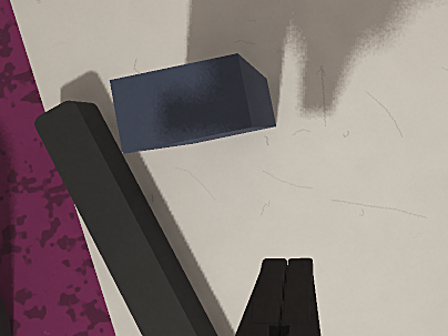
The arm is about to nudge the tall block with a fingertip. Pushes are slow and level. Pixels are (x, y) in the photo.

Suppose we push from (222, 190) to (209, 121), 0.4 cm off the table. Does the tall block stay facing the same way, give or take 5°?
No
